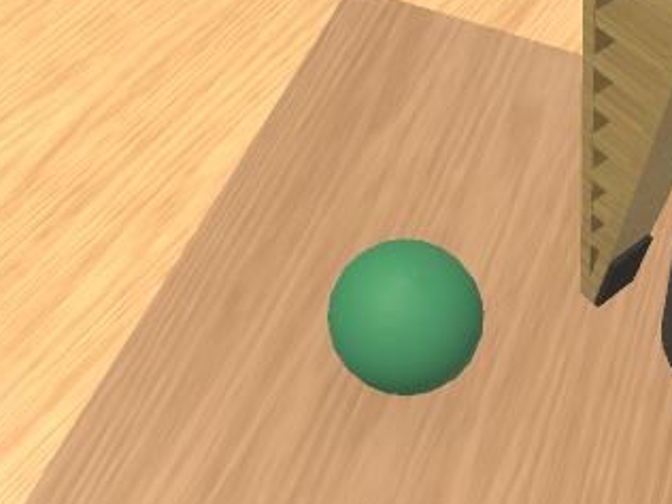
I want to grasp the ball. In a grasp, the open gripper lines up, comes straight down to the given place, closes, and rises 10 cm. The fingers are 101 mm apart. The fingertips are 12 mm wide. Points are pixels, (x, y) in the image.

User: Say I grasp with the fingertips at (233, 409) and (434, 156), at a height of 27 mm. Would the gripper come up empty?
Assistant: Yes.
